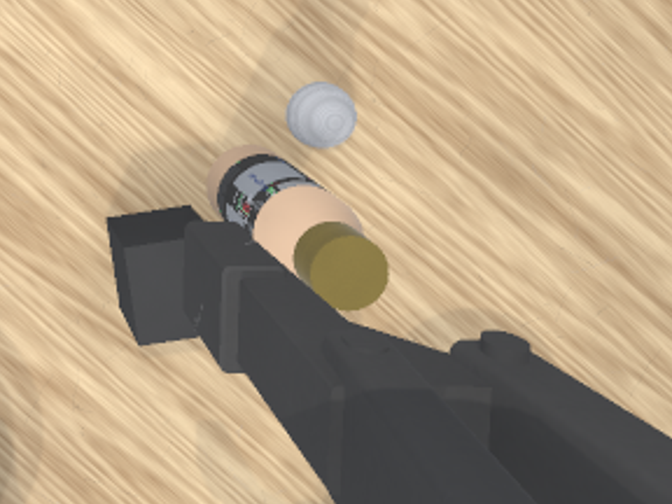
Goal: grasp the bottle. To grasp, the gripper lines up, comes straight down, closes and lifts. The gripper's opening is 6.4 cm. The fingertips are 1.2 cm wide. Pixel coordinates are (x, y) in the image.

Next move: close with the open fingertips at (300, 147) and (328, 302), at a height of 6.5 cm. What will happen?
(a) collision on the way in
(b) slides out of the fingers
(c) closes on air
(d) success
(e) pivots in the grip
d
